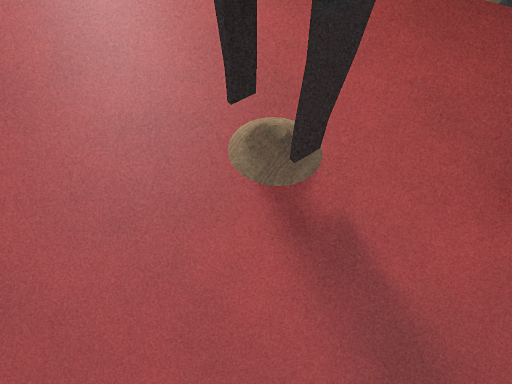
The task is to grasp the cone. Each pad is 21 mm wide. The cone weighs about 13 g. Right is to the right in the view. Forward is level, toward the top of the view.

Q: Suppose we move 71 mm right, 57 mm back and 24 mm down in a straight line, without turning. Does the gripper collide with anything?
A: Yes
